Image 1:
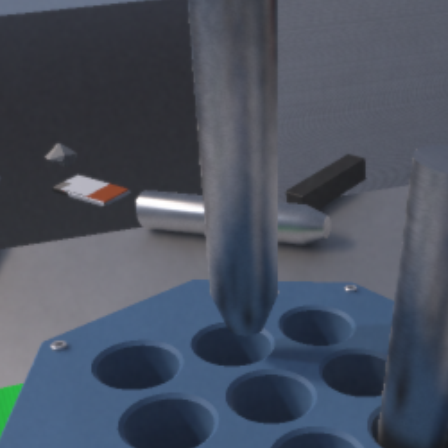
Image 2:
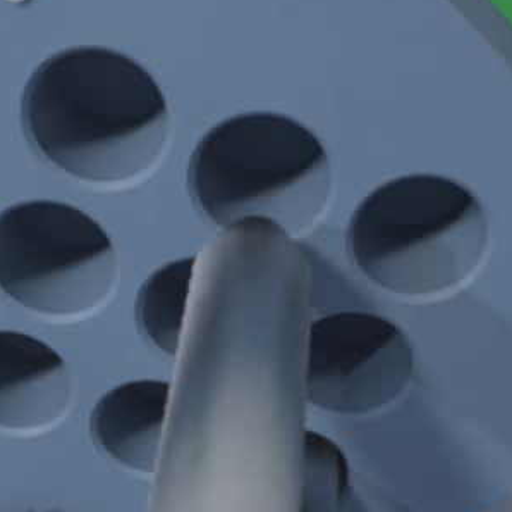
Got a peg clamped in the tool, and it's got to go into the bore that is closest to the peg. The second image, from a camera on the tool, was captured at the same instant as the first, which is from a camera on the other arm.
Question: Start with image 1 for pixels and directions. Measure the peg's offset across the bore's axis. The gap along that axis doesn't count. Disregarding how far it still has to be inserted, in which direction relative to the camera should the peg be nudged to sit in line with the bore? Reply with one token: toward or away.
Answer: away
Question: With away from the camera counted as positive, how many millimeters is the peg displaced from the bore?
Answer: -5.8 mm
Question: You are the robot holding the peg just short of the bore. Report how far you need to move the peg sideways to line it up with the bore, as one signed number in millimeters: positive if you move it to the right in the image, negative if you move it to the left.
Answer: -4.4 mm
